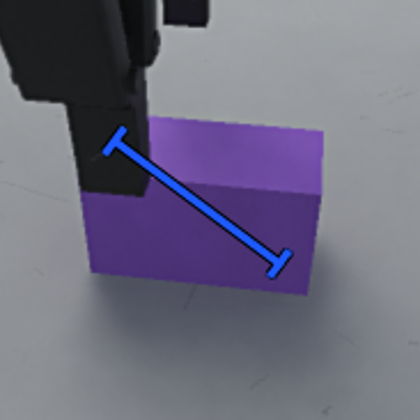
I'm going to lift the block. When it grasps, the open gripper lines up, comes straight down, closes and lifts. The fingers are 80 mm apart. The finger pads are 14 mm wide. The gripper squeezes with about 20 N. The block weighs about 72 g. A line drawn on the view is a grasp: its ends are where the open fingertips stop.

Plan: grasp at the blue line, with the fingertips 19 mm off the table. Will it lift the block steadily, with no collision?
Yes.
